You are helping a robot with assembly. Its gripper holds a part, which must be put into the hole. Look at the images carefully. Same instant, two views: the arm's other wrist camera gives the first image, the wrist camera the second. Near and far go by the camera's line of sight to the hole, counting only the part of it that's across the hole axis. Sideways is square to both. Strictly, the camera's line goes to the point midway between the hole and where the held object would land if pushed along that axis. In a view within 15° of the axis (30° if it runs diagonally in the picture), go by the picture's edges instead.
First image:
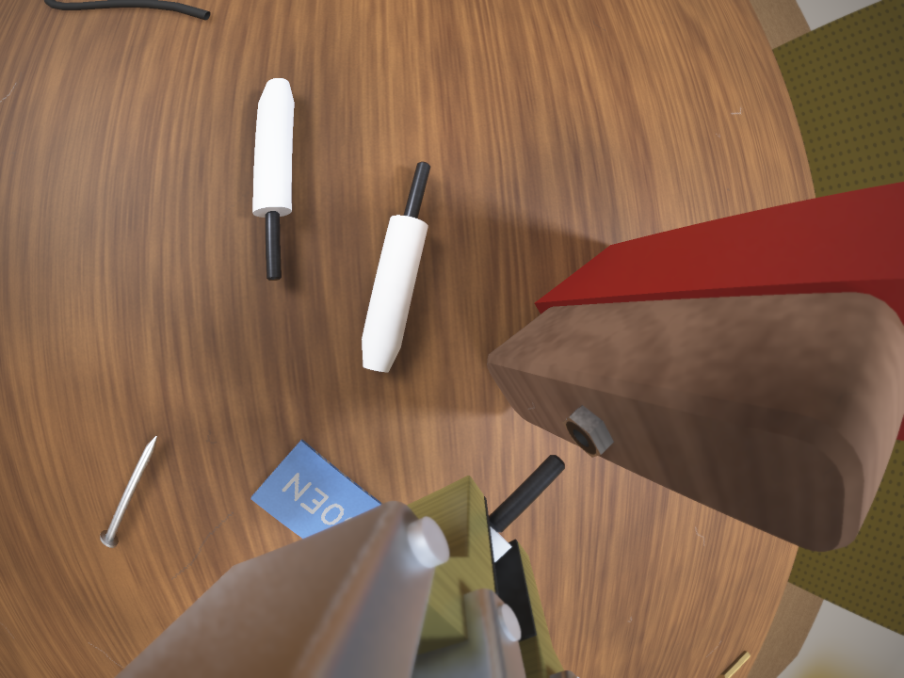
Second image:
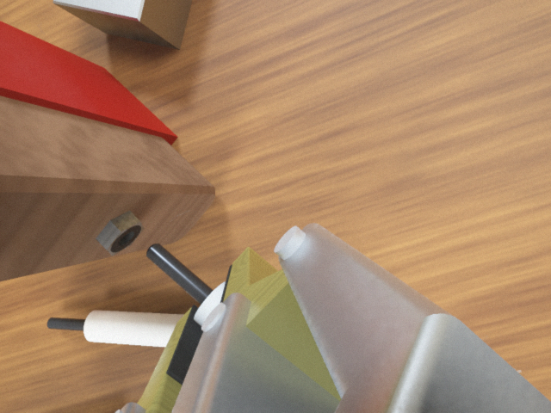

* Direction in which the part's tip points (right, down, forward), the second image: [-0.77, -0.60, 0.22]
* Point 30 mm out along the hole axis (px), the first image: (454, 541)
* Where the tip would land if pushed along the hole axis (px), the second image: (135, 232)
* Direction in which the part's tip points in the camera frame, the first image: [0.73, -0.65, 0.22]
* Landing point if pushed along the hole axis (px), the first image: (579, 441)
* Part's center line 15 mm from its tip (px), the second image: (200, 291)
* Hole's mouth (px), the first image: (581, 438)
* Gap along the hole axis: 0.53 cm
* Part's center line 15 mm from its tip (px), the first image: (503, 516)
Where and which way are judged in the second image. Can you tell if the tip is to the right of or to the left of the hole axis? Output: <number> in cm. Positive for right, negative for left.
0.23
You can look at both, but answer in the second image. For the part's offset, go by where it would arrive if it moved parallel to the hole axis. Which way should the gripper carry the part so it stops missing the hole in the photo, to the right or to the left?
It should carry it to the left.
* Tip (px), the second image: (151, 248)
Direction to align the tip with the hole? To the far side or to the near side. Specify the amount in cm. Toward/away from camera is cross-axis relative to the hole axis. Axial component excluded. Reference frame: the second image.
Near side, 0.09 cm
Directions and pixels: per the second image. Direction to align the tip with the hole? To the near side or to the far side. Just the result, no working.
Near side
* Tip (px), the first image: (559, 459)
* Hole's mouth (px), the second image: (126, 238)
